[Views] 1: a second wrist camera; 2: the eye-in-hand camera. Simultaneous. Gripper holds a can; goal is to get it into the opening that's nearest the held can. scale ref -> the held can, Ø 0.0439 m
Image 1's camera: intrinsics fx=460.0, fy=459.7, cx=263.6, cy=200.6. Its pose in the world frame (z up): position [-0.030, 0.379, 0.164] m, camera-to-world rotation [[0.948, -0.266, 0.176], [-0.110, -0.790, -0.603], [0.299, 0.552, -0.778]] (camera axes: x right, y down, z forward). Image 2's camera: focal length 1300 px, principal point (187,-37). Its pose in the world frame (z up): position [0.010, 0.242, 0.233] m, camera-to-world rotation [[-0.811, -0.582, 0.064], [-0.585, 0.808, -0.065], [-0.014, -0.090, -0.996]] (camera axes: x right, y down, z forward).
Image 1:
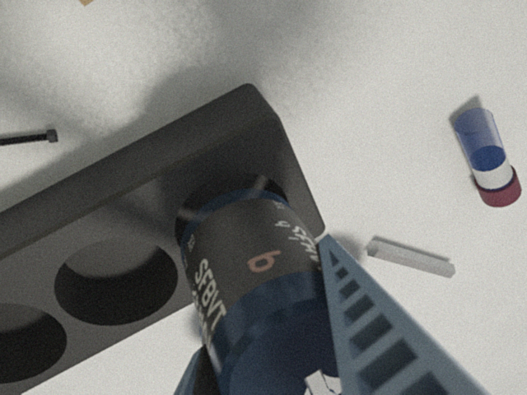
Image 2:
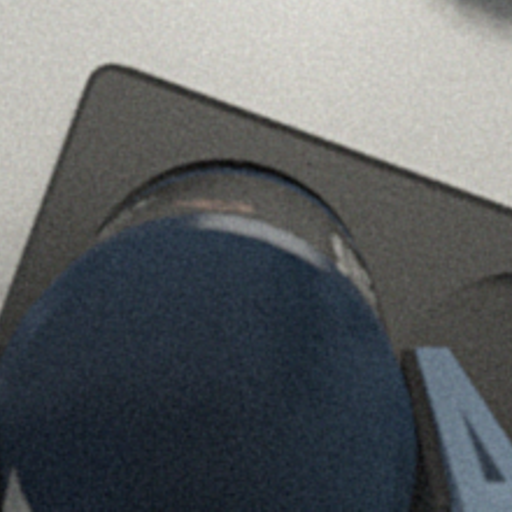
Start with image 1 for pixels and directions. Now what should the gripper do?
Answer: Swing the can's rear end 2° left and 4° to the far side, pivoting on its leading end. Then slide it straight in.
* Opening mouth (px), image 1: (234,223)
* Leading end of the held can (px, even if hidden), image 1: (239,239)
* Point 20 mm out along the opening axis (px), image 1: (248,257)
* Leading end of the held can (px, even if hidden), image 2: (226,318)
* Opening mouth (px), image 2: (223,305)
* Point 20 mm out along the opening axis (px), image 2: (225,330)
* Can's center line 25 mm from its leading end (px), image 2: (216,362)
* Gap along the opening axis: 10 mm
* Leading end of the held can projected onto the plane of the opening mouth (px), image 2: (225,307)
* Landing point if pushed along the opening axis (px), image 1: (233,223)
